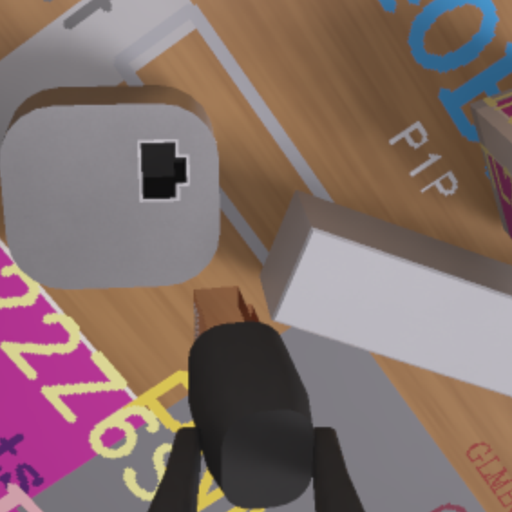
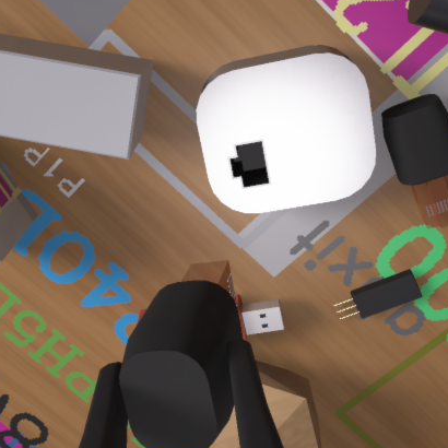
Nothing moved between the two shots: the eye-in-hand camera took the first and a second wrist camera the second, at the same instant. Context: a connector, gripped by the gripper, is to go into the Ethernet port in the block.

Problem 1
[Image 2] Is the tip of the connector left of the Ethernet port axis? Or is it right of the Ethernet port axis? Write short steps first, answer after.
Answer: Tip at (216, 292), Ethernet port at (252, 164)
Gap along the axis ≈ 73.3 mm
Pushed straight in, it lands at (227, 166)
Its miss has a component of 25.1 px left
Scale that way ≈ 3.69 px/mm
Offset = 25.1 / 3.69 = 6.8 mm
So: left
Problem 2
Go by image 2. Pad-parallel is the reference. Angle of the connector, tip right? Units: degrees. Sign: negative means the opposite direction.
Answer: +12
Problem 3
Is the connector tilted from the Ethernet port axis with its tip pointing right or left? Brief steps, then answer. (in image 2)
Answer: Tip at (216, 292)
30 mm back along its center line: (176, 383)
If it were straight, that would be at (206, 398)
The difference has a component of 30.0 px left
At about 7.54 px/mm, that's 30.0 / 7.54 = 4.0 mm
Its rear end leans asin(4.0 / 30) = 8° that way, so its tip points right
So: right
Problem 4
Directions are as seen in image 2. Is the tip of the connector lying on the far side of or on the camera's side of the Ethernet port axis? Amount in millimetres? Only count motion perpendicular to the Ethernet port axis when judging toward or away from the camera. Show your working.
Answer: Image 2: tip at (216, 292), Ethernet port at (252, 164)
Image 1: tip at (215, 320), Ethernet port at (158, 170)
Let g be the gap along the axis, d the offset away from image 2's camera, and s the offset to the right in image 2
s ≈ -6.8 mm
In image 2 it looks 22.0 mm out along the axis: 0.29 g + 0.95 d + 0.06 s = 22.0
In image 1 it looks 22.8 mm out along the axis: 0.3 g - 0.92 d - 0.24 s = 22.8
Solving: g = 73.8 mm, d = 1.1 mm
So: far side, 1.1 mm
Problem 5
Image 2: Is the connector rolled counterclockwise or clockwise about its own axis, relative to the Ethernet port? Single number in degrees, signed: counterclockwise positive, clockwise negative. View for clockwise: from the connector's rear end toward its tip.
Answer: 0
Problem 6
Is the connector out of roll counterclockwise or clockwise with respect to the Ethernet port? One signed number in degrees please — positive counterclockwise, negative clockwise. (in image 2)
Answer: 0
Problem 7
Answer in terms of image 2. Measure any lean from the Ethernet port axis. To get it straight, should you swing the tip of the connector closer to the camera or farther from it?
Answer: closer
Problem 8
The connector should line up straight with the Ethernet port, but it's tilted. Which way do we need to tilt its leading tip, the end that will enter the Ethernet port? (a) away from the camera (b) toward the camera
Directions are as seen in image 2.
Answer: b
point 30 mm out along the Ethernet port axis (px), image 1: (162, 220)
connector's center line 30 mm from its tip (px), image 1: (259, 437)
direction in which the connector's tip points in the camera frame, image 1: [-0.22, -0.49, 0.85]
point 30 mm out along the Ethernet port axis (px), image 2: (253, 202)
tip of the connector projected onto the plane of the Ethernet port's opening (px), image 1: (191, 172)
